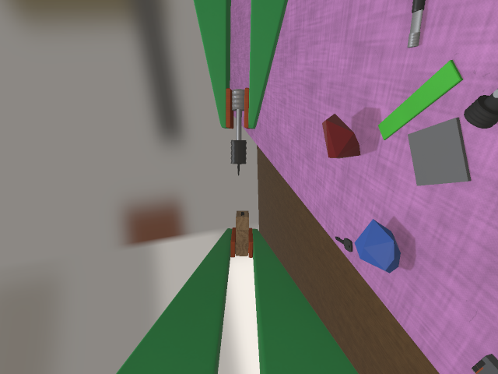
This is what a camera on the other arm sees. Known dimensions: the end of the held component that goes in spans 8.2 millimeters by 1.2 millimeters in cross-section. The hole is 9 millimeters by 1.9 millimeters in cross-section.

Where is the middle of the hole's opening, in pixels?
(242, 213)
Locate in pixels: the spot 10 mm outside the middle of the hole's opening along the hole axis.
(242, 197)
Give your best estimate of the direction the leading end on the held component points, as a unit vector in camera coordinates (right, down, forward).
[-0.02, 0.98, 0.18]
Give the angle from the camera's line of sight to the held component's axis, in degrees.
82.1°
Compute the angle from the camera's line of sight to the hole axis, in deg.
75.2°
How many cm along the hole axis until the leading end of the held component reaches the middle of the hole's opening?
2.32 cm
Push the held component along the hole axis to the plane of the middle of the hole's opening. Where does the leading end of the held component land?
(237, 213)
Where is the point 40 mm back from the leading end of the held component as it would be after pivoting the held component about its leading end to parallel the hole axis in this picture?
(239, 104)
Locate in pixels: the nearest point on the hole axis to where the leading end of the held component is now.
(243, 175)
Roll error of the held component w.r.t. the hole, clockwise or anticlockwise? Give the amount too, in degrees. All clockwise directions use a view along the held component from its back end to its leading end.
Can't tell exactly from this view: probably between 22.0° clockwise and 12.0° anticlockwise. I'd look again from closer, or from another side.
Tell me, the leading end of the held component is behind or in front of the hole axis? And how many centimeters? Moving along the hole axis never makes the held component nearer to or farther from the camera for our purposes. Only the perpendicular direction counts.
Unclear from this view: probably between 0.30 cm in front and 0.70 cm behind. A closer look or another angle would help.
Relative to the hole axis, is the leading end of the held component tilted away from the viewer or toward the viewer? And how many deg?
away, 1.9°
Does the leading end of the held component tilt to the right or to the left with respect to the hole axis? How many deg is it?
right, 0.4°
